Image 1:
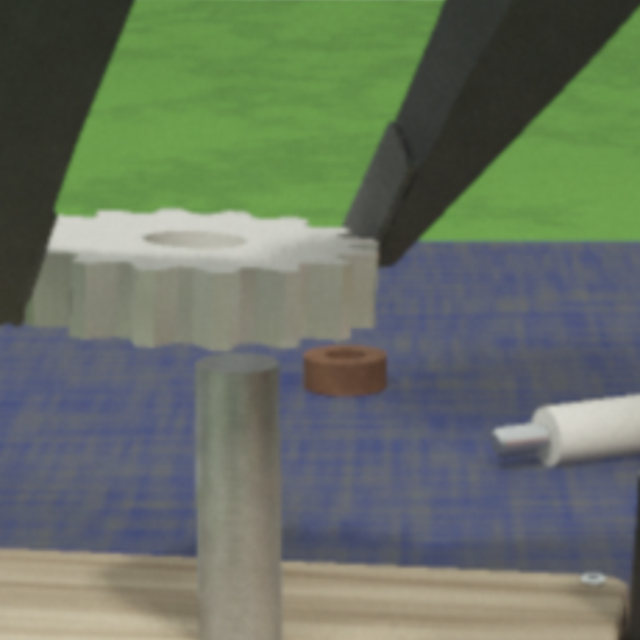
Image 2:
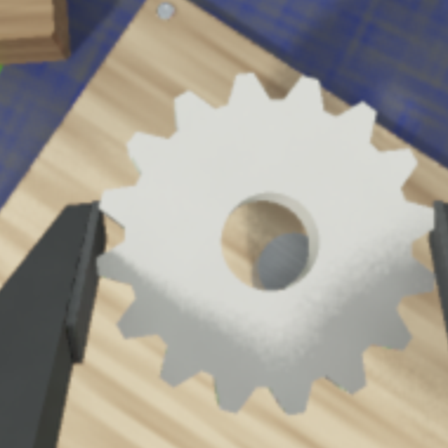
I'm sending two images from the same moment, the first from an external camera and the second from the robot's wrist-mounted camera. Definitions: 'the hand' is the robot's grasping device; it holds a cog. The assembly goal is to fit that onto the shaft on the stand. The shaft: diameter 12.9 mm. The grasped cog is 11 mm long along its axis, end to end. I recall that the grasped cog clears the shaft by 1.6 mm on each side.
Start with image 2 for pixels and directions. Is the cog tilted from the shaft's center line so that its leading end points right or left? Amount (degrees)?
Left, 3°

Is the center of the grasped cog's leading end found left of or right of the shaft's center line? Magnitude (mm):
Left, 5.8 mm

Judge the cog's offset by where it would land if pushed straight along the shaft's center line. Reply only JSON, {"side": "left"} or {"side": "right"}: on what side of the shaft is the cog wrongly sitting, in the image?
{"side": "left"}

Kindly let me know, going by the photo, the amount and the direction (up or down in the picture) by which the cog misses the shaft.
Up, 3.4 mm

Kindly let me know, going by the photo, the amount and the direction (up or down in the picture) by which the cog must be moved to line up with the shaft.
Down, 3.4 mm

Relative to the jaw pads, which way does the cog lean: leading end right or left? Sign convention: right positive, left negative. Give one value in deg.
-6

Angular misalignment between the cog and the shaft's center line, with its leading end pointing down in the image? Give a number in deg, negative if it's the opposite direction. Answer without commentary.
0

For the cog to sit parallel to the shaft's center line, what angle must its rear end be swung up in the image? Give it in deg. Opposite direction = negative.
0

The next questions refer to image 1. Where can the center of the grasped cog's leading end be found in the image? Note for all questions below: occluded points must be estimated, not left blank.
(192, 312)

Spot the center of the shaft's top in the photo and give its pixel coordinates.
(237, 363)

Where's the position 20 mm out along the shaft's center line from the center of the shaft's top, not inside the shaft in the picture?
(235, 233)

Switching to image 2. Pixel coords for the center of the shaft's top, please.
(293, 268)

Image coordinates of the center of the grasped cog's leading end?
(263, 246)

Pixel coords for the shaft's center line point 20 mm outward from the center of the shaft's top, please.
(303, 263)

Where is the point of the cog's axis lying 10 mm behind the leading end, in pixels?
(269, 242)

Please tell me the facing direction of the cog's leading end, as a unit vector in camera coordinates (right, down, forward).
[-0.10, 0.10, 0.99]

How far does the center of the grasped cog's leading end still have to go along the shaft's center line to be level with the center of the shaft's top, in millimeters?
7.7 mm

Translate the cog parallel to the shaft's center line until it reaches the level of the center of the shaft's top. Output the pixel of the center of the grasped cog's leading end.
(261, 249)

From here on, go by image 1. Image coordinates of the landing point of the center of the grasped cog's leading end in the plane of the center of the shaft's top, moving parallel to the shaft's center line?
(193, 362)

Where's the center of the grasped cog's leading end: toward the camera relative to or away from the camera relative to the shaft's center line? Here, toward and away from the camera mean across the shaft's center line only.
Away

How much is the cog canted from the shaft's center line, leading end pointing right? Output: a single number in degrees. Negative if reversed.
-3

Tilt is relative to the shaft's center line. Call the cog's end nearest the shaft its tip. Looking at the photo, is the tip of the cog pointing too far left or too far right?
It's pointing too far left.
